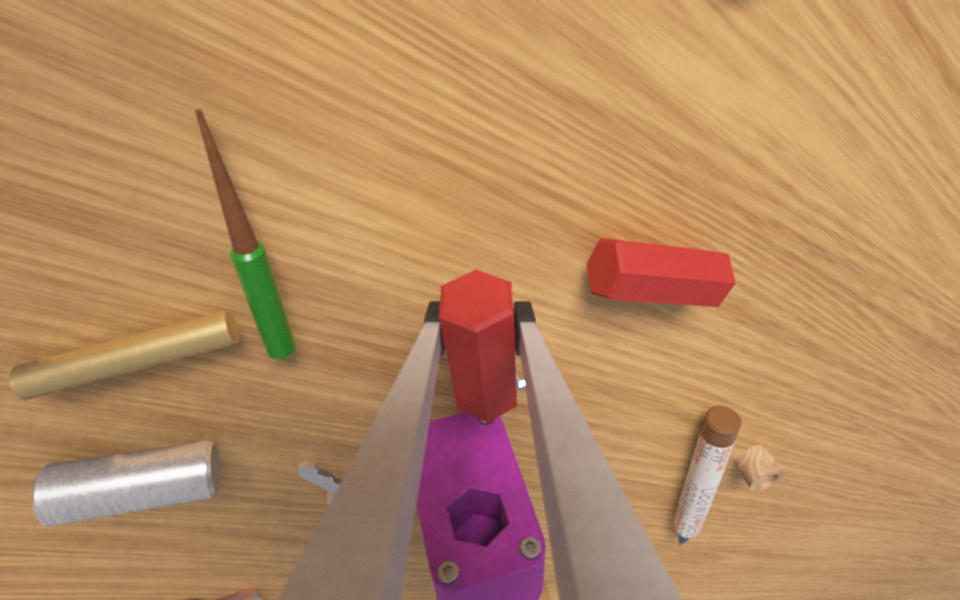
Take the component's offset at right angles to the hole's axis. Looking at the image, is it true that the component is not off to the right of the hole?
No

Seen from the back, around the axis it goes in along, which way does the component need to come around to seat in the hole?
Counterclockwise

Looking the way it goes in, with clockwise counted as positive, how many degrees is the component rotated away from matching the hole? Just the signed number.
+15

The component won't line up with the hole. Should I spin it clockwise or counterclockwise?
Spin it 15° counterclockwise.

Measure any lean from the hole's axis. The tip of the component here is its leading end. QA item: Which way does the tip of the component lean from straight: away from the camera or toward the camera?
The tip leans 5° away from the camera.

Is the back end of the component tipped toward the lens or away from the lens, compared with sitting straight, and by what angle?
Toward the lens, 5°

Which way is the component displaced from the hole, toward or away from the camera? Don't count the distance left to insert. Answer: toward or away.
away

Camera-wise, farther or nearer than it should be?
Farther
